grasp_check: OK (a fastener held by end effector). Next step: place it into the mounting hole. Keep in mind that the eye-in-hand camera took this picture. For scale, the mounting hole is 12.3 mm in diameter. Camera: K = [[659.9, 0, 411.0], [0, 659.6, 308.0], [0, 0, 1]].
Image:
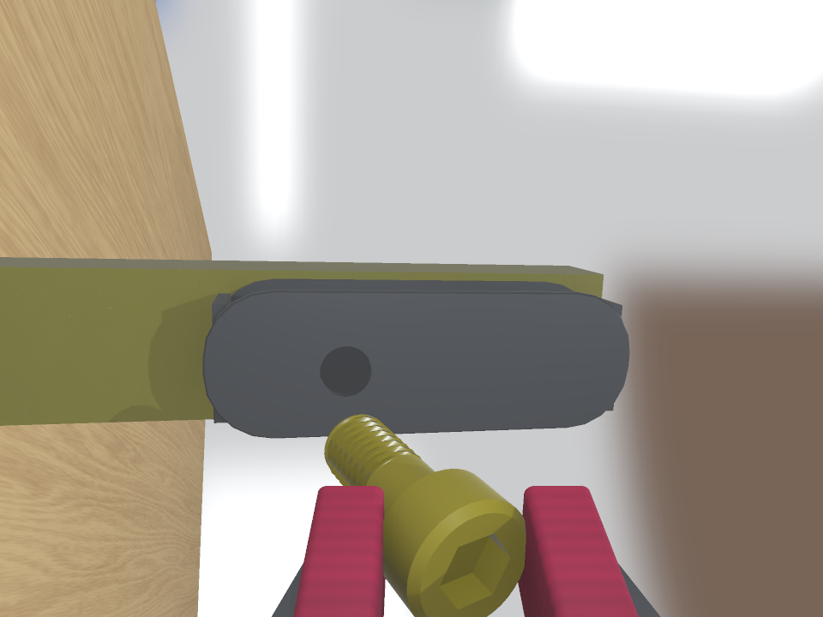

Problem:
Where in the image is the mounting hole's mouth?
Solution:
[346, 371]
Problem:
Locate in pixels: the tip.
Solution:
[354, 444]
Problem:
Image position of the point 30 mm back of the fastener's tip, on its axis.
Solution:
[446, 540]
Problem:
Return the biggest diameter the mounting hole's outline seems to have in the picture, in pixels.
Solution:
52 px
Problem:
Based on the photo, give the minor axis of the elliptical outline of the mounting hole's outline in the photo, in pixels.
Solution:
49 px
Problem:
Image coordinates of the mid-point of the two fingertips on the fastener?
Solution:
[452, 535]
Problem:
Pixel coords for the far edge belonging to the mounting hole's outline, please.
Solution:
[353, 395]
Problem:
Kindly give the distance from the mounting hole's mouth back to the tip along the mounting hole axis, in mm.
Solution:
43 mm
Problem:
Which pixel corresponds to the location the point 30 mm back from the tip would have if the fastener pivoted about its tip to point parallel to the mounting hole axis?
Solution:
[380, 530]
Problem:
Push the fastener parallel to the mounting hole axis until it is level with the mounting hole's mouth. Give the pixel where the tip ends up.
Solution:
[334, 377]
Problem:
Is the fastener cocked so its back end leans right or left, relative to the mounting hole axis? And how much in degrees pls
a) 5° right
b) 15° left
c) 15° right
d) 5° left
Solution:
c
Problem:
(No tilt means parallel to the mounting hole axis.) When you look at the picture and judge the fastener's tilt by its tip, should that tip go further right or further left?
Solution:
The tip should go further right.
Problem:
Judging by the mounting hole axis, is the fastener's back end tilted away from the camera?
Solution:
Yes
